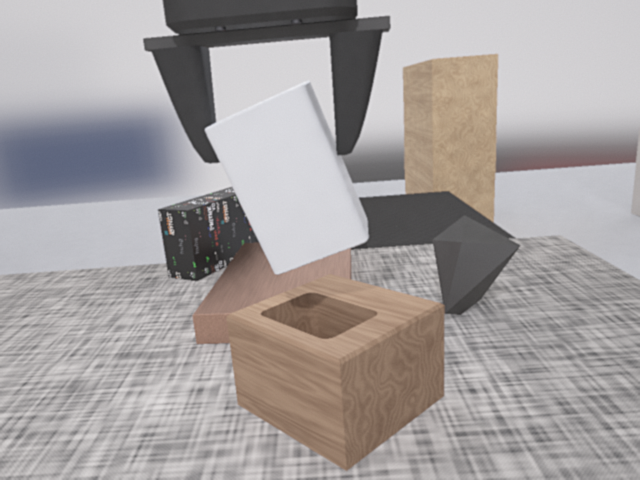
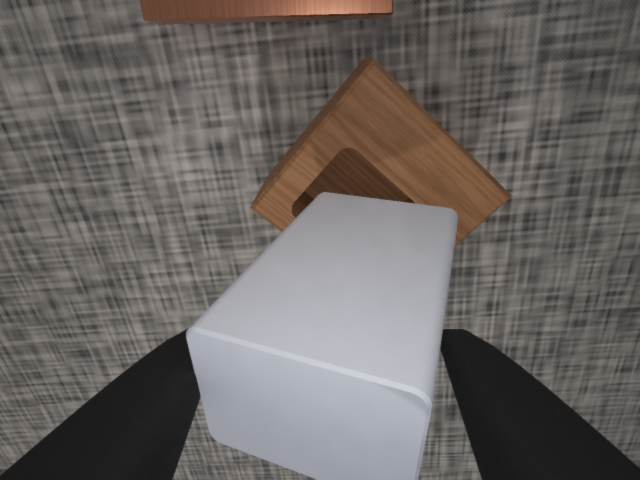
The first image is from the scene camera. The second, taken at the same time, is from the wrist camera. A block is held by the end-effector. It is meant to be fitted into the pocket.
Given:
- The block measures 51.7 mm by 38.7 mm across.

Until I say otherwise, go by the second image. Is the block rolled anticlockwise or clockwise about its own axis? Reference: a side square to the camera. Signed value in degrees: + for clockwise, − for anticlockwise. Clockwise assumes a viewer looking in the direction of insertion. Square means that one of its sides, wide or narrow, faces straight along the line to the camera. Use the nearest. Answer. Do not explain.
-18
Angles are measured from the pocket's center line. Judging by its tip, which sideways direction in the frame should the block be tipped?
Left
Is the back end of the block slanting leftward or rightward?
It slants leftward.
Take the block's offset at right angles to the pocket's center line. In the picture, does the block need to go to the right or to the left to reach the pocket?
It needs to go to the left.
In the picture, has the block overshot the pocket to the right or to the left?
It has overshot to the right.
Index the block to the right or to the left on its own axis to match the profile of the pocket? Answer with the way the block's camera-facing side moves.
Right
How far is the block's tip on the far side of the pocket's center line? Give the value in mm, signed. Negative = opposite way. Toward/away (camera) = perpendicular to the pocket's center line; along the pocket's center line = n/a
-1.2
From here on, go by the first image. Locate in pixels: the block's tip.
(322, 246)
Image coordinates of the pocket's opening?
(317, 313)
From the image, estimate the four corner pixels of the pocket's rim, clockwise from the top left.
(256, 313), (310, 291), (382, 312), (326, 341)
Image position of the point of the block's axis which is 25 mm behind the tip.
(304, 204)
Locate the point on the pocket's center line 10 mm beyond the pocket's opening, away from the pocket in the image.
(316, 296)
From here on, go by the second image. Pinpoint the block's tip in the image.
(380, 245)
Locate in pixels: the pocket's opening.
(360, 215)
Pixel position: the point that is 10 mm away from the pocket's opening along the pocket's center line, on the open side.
(362, 223)
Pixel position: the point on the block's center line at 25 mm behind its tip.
(364, 281)
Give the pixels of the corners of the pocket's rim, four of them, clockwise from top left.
(347, 141), (434, 220), (371, 278), (286, 210)
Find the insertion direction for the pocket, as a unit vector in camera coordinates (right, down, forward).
[0.03, -0.43, 0.90]
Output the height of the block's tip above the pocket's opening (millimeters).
37.6
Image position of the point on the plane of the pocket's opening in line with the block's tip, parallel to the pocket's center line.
(371, 210)
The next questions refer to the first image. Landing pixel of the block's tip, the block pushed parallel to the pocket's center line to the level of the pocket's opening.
(327, 311)
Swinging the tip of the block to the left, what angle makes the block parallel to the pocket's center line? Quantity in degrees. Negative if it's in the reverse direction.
19
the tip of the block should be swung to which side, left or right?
left
